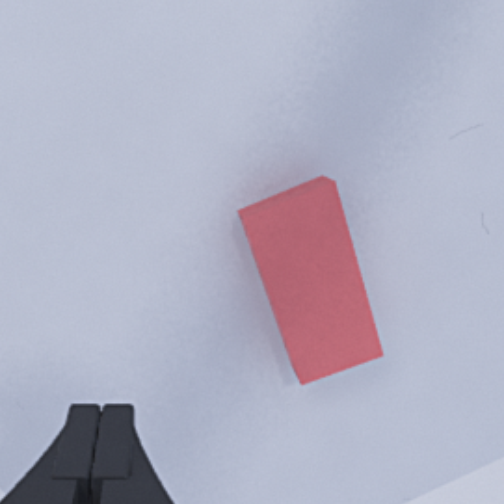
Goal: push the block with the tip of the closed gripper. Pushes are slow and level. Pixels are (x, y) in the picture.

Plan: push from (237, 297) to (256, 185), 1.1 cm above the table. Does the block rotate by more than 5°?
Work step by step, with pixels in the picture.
In the picture, it goes mostly up.
The center of mass is at (311, 284).
The push's line passes left of the center of mass.
Pushing up, left of the center of mass, turns it clockwise.
Answer: Yes.
